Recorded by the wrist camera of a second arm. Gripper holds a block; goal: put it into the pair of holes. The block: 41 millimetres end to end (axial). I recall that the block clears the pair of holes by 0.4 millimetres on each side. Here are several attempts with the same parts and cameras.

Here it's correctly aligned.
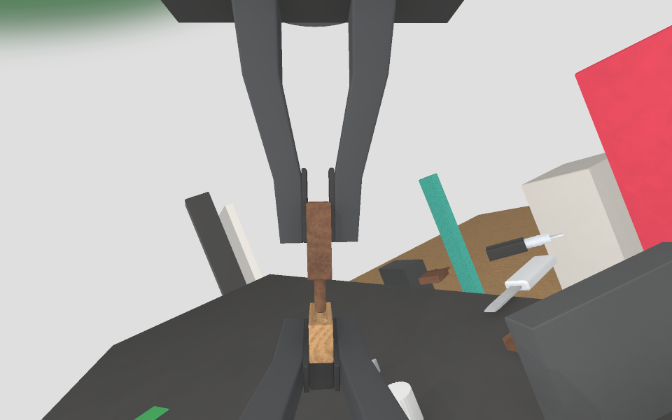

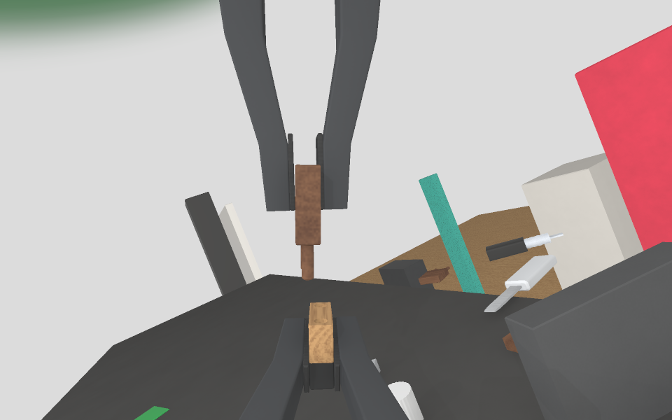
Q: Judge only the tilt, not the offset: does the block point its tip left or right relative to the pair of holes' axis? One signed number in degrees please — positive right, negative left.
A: -1

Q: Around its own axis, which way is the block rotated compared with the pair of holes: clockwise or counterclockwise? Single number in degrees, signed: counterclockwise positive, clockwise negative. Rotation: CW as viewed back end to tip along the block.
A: 4

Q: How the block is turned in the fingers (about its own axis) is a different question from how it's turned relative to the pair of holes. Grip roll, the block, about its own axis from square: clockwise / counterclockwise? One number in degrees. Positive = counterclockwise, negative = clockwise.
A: 0

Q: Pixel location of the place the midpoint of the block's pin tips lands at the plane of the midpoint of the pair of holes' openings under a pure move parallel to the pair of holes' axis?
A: (307, 315)

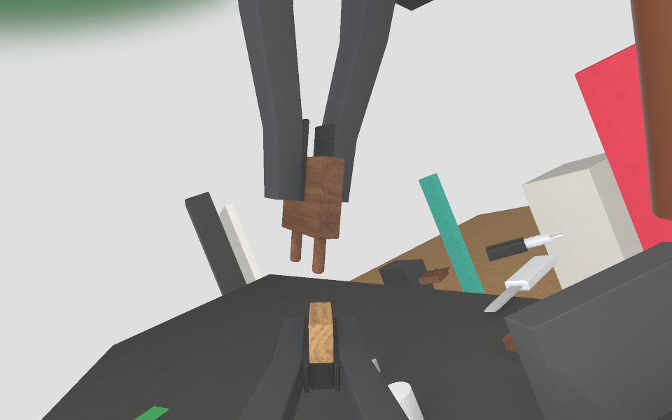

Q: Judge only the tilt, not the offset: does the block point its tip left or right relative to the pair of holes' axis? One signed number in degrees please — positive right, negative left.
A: -5

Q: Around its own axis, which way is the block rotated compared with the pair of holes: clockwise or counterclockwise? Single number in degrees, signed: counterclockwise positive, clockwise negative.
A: 29

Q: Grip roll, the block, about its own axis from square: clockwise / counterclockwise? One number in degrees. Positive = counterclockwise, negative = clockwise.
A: -3

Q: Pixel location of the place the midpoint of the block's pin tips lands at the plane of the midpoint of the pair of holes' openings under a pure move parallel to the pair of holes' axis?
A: (307, 318)
